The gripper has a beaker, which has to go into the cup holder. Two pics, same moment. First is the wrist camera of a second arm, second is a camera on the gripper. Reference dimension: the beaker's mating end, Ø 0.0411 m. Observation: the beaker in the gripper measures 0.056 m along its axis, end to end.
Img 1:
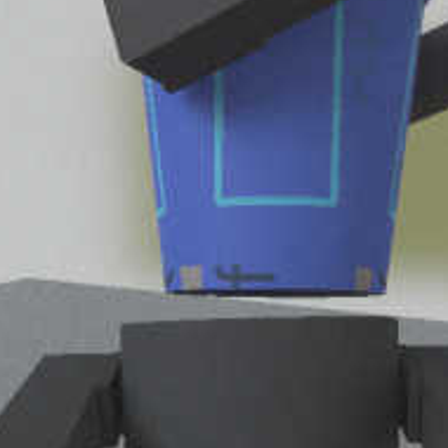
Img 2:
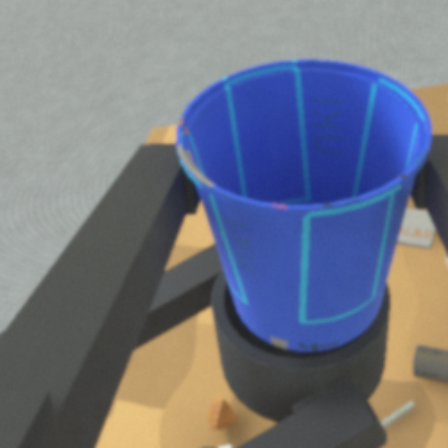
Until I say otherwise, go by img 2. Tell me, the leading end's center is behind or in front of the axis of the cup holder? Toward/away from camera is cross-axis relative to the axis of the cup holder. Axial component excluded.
in front

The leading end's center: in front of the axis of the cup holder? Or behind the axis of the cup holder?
in front

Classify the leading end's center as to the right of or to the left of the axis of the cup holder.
right

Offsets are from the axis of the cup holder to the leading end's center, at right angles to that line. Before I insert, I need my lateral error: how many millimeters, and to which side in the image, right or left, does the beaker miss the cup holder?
2 mm, right

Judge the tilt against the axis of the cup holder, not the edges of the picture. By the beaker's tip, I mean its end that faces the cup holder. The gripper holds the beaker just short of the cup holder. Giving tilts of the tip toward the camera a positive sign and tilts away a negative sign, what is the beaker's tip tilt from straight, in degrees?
-2°

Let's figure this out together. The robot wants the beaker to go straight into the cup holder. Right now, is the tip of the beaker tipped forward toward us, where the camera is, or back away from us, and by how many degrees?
Back away from us, 2 degrees.

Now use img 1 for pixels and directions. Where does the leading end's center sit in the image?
(274, 293)

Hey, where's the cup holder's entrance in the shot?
(258, 321)

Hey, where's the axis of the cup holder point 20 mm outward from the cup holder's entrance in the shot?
(255, 213)

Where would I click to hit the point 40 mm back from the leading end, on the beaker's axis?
(277, 76)

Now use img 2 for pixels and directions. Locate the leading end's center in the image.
(307, 287)

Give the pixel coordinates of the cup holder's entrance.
(300, 293)

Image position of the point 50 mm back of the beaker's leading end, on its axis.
(302, 144)

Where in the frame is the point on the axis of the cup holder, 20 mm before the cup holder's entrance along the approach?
(298, 242)

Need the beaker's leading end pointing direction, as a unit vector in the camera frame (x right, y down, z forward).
[0.06, 0.78, 0.62]

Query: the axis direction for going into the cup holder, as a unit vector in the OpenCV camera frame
[0.06, 0.80, 0.59]

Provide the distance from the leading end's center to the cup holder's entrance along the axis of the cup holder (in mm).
5 mm

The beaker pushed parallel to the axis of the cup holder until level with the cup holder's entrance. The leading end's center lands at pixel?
(307, 299)

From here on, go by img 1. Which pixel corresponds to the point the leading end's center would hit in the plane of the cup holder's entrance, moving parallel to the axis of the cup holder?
(275, 321)

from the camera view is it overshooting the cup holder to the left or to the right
to the right

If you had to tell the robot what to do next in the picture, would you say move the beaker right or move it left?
I'd say move it left.
